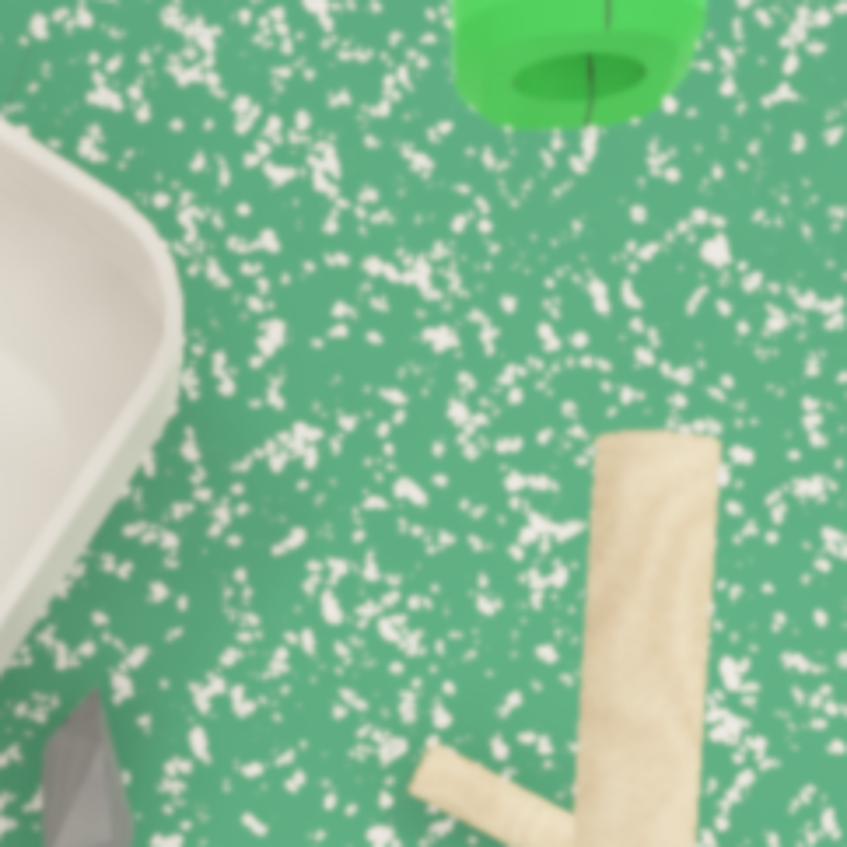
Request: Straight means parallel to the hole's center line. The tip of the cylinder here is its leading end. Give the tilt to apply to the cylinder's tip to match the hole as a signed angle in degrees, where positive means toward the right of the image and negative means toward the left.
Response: -6°
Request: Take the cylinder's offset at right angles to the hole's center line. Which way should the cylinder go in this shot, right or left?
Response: It should go left.
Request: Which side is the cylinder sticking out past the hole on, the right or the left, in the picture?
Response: right
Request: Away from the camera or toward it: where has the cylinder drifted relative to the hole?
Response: Away from it
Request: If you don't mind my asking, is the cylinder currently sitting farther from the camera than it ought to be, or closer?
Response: farther
